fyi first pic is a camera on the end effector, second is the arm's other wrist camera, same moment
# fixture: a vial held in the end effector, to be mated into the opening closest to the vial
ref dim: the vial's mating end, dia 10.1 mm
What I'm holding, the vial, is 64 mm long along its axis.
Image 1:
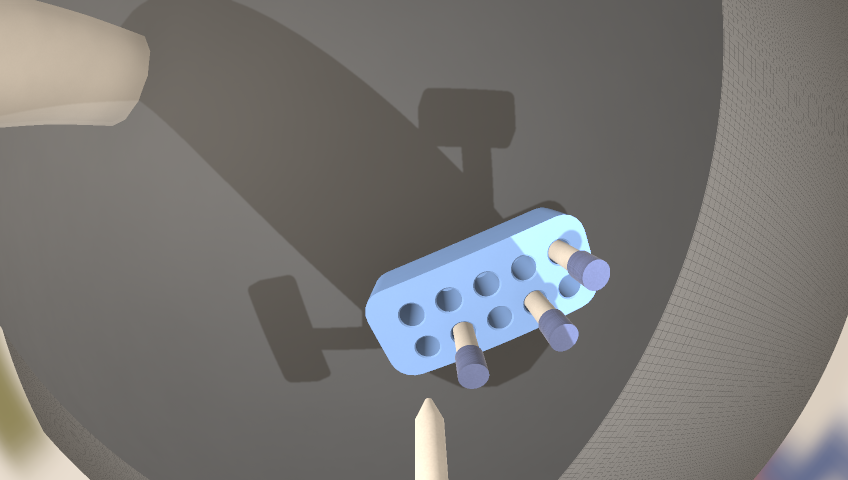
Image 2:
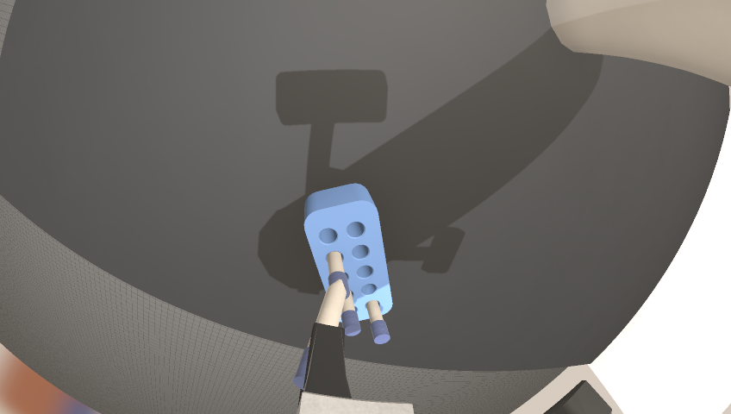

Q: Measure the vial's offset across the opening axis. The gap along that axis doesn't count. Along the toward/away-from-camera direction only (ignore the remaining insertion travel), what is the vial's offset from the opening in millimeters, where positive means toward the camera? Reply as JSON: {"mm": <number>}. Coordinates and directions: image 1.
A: {"mm": 3}
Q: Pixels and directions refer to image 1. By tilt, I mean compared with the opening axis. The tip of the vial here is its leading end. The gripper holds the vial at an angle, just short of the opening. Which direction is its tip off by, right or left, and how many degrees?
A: Left, 2 degrees
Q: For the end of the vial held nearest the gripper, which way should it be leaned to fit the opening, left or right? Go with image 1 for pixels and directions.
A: left
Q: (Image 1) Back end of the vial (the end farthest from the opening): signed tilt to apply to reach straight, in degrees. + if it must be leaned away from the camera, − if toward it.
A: -17°
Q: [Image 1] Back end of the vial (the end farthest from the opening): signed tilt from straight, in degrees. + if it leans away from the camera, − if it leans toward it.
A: 17°
